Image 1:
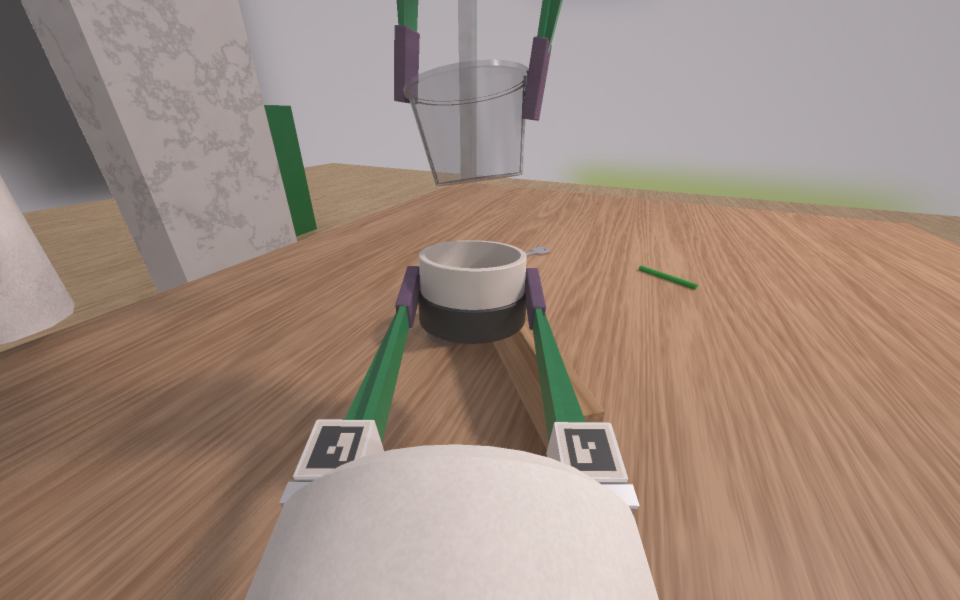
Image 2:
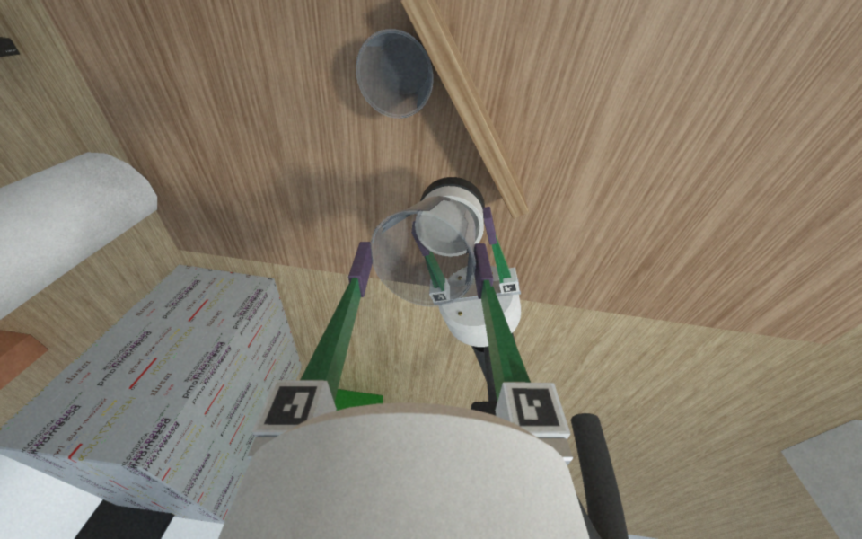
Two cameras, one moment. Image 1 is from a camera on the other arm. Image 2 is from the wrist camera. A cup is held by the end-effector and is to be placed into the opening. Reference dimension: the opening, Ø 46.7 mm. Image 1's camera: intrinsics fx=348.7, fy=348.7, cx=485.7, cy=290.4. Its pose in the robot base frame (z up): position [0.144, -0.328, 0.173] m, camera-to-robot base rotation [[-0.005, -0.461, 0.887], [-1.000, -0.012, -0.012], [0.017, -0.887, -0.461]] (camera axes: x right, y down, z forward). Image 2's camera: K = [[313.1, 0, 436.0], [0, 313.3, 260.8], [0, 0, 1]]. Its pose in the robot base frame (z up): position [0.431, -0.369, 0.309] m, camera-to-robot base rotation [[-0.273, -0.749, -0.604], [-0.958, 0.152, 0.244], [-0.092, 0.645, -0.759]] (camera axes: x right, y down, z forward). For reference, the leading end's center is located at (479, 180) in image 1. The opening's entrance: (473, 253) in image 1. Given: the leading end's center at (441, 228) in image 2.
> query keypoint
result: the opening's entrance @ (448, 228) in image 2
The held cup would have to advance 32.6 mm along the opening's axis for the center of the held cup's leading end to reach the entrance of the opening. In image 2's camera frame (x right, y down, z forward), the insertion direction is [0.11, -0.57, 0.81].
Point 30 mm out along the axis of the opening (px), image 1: (473, 189)
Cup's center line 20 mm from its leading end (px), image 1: (473, 137)
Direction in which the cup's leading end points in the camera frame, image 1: [0.13, 0.95, 0.28]
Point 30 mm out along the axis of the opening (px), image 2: (445, 249)
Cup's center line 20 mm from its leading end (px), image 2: (432, 242)
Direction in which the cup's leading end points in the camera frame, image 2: [0.28, -0.50, 0.82]
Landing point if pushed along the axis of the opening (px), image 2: (446, 206)
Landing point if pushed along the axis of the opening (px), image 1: (478, 244)

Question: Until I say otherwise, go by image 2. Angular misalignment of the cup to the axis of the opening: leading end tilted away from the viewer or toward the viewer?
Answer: Away

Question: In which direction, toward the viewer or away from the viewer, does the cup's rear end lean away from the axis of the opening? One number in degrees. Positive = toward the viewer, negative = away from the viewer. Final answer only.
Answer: 2

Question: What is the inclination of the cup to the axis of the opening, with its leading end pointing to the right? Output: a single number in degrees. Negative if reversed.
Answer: 10

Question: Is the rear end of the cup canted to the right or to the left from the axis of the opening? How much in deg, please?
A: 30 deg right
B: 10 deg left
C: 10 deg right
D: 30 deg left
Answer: B

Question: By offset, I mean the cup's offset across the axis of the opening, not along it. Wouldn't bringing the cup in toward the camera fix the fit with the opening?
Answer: No

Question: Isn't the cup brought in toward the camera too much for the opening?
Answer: Yes

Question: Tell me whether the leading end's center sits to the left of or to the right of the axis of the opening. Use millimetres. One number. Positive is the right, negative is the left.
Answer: -5

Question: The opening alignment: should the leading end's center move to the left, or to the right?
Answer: Right

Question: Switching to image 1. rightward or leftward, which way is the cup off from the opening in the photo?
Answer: rightward

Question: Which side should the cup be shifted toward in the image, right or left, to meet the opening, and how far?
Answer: Left, 3 mm
